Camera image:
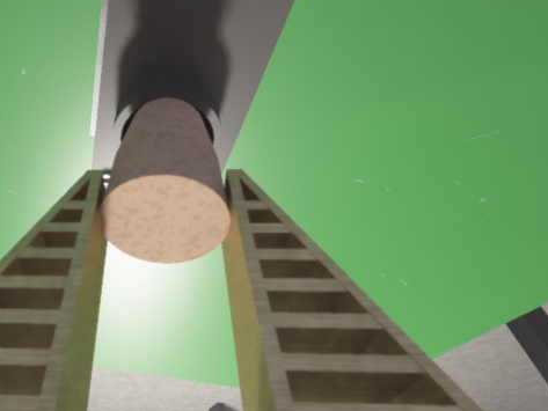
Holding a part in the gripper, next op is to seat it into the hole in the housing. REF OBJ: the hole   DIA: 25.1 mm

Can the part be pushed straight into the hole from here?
Not yet. Shift the part 3.8 mm to the far side. Then slide it straight in.
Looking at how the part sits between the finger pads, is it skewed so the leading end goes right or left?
Right
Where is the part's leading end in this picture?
(167, 130)
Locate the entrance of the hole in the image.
(167, 141)
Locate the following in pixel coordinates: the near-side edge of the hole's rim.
(166, 99)
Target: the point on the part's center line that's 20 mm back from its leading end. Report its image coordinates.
(165, 180)
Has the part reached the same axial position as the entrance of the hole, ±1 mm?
Yes
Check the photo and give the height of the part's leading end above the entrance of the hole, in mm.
0.4
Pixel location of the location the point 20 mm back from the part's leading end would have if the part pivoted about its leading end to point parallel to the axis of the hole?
(168, 181)
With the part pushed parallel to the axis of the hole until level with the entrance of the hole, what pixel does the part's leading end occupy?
(167, 129)
